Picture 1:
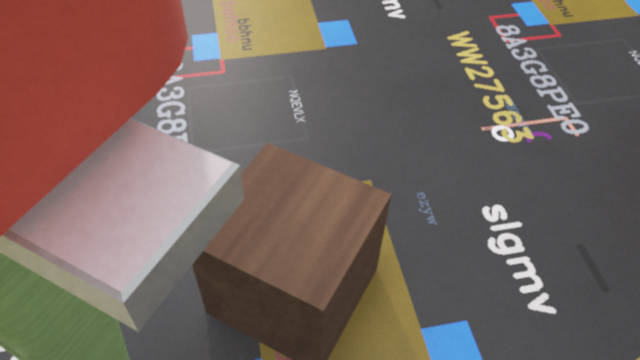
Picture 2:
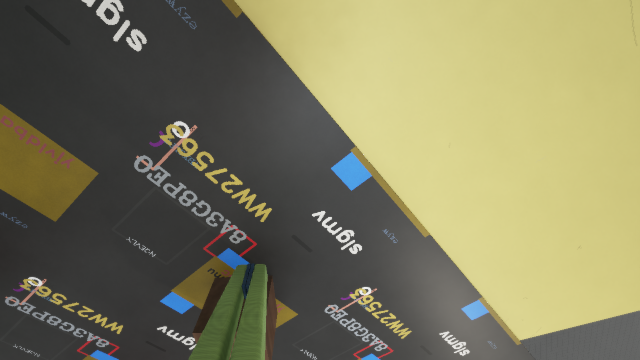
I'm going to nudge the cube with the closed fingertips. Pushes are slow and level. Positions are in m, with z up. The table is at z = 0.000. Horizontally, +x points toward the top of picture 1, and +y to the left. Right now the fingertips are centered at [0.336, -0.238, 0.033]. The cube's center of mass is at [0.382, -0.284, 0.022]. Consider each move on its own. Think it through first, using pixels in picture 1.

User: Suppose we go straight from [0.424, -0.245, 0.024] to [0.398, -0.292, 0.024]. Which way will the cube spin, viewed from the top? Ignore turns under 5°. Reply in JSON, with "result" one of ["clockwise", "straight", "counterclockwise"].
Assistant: Center of mass: [293, 257]
Path: [187, 155] to [318, 213]
Looking along the push, its line passes 0.018 m left of the center of mass.
Pushing on the left turns it clockwise.
Answer: {"result": "clockwise"}

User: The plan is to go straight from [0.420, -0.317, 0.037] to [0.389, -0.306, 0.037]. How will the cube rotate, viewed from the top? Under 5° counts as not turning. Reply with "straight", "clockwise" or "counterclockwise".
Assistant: Center of mass: [293, 257]
Path: [392, 140] to [364, 213]
Looking along the push, its line passes 0.018 m left of the center of mass.
Pushing on the left turns it clockwise.
Answer: clockwise
